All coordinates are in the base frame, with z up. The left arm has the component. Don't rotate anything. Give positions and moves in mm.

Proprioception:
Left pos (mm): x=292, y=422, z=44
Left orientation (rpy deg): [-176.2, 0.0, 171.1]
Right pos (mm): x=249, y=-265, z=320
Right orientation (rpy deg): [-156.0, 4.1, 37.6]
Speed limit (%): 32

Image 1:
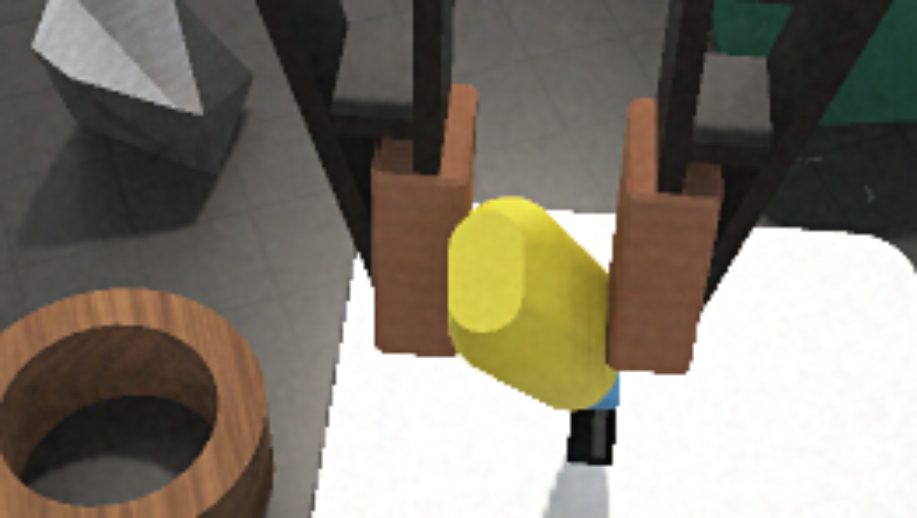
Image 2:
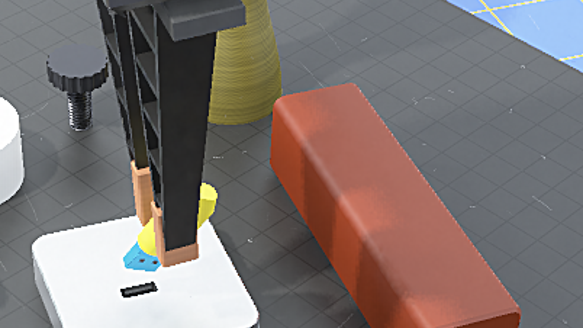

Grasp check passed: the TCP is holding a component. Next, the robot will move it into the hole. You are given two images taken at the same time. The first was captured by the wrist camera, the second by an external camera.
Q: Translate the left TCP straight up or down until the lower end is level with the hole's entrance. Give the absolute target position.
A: x=292, y=422, z=32

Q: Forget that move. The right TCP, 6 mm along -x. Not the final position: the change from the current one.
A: x=-6, y=0, z=0
